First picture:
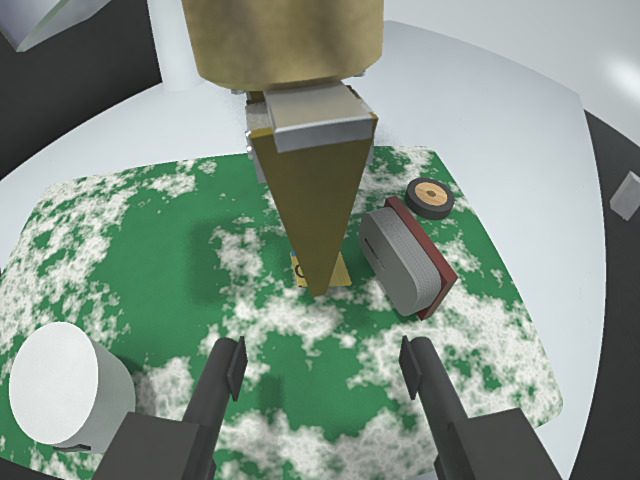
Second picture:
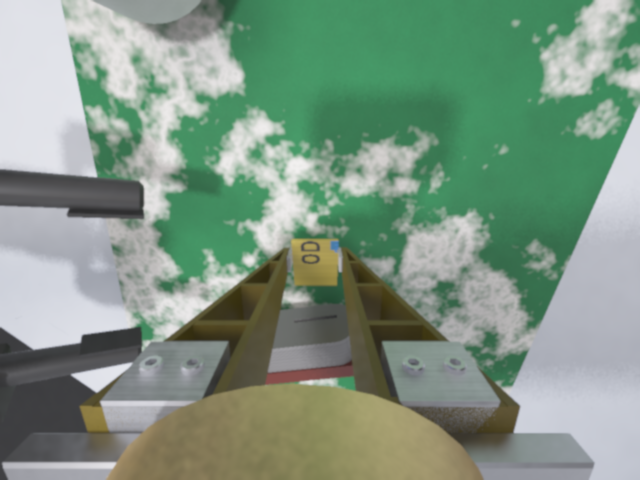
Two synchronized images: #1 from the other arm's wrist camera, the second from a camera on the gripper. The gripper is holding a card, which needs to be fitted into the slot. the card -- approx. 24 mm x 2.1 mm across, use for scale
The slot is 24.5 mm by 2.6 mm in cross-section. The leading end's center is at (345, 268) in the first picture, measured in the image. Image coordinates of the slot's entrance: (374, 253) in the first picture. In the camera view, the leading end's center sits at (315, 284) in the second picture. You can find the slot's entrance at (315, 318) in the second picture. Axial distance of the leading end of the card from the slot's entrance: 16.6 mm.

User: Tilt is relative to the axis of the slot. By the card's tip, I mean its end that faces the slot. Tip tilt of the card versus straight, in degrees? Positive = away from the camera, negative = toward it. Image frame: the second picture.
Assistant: +16°
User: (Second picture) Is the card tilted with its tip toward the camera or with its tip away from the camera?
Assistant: It's tilted 16° with its tip away from the camera.
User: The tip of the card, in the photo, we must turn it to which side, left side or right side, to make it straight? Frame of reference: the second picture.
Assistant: right
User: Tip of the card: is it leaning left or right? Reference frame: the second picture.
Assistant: Left.
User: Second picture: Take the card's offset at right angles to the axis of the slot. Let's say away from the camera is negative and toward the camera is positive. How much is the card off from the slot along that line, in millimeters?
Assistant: -8.9 mm
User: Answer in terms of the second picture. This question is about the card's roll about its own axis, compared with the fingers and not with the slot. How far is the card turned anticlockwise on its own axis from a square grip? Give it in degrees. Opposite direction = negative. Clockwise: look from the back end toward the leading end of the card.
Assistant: 0
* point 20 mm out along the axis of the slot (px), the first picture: (343, 263)
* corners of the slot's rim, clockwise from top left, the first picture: (365, 237), (384, 268), (383, 271), (364, 240)
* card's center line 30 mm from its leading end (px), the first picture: (297, 268)
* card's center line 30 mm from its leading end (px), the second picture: (315, 242)
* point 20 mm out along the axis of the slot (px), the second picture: (309, 288)
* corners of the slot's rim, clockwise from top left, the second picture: (294, 319), (336, 314), (337, 317), (293, 322)
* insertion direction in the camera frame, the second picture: [0.15, 0.91, 0.38]
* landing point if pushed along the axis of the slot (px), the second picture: (320, 308)
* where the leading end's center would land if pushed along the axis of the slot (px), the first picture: (369, 260)
